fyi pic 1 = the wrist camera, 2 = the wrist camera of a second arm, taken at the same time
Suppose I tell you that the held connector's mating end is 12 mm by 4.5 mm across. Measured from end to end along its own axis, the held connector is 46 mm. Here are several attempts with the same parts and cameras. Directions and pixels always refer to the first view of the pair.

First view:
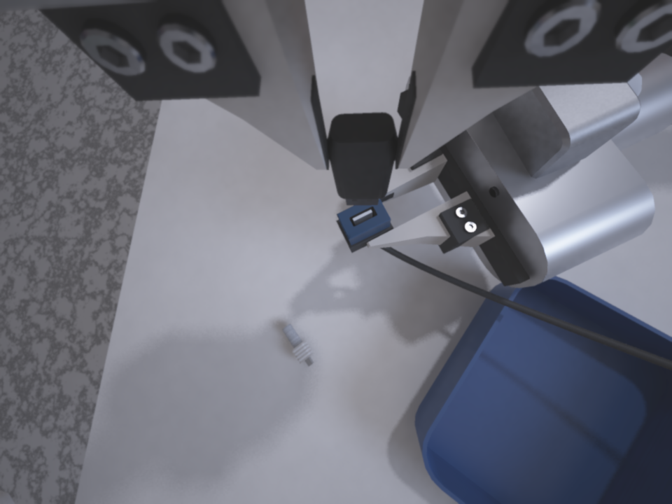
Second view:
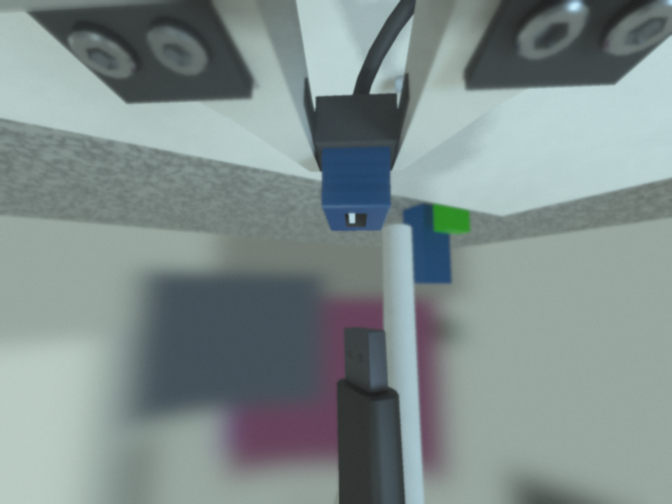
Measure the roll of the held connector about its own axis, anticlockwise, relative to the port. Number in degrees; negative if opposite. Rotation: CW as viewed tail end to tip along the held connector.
-26.7
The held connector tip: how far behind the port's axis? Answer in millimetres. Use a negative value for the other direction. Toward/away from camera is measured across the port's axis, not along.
-1.6
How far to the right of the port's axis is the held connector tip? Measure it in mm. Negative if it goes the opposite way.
0.5

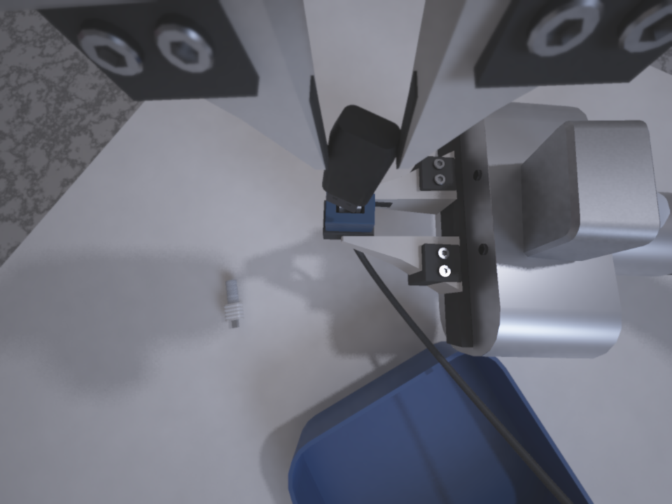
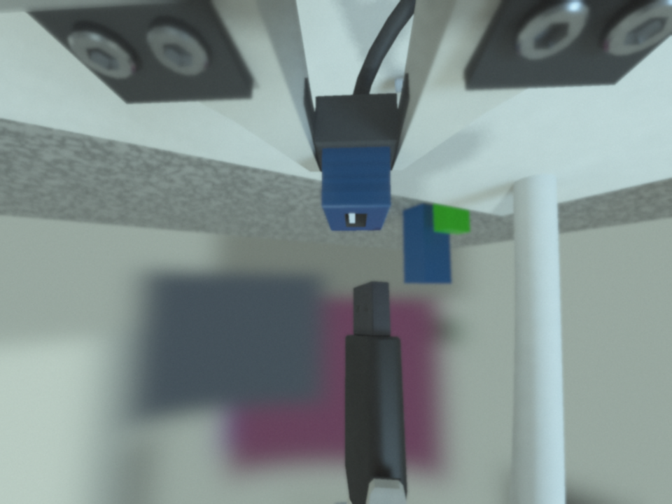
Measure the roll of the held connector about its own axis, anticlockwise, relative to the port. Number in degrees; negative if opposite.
-21.1
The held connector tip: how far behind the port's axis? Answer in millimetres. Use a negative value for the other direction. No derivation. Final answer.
-3.8
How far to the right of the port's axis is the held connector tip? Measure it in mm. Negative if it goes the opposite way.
-3.6

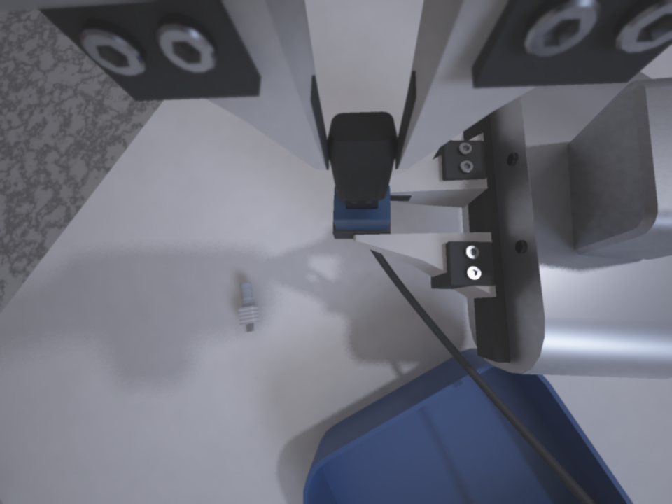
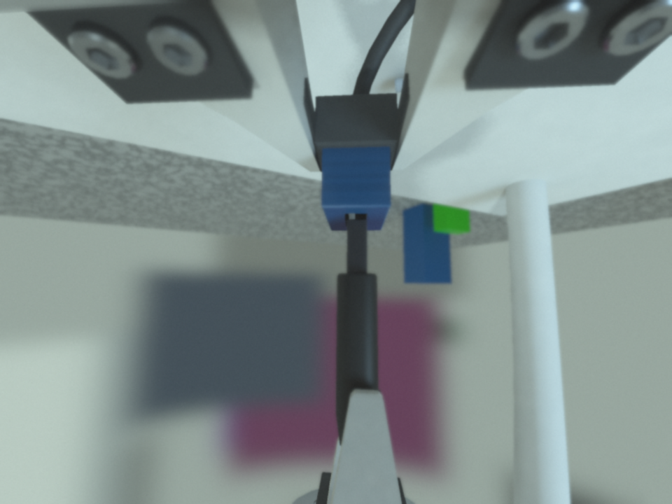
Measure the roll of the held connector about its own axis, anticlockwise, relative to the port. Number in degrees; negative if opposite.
0.0
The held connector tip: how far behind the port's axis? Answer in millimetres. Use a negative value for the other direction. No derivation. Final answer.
-0.3
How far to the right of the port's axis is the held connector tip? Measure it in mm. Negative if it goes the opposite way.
0.0
